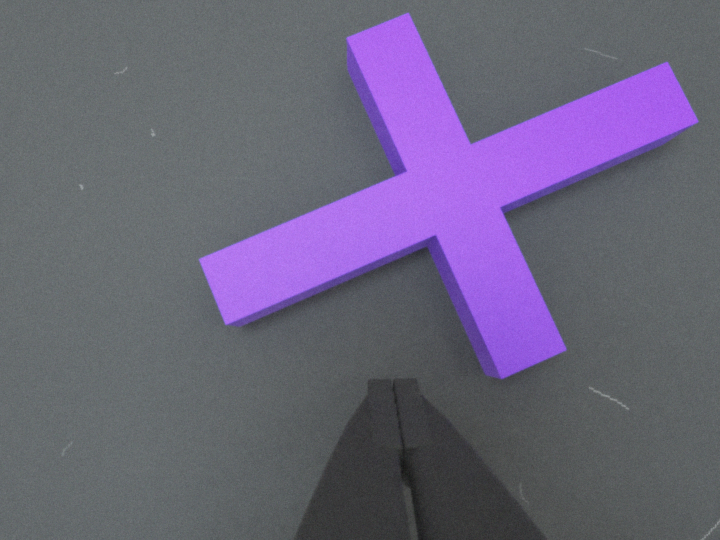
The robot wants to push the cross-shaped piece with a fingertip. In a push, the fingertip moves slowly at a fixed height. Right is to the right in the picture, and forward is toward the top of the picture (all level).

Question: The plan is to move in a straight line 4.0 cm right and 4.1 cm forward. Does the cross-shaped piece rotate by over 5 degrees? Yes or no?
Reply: Yes

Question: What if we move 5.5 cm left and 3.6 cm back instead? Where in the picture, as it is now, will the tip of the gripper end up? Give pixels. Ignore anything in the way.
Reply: [177, 537]

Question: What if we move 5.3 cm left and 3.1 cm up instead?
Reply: [151, 408]
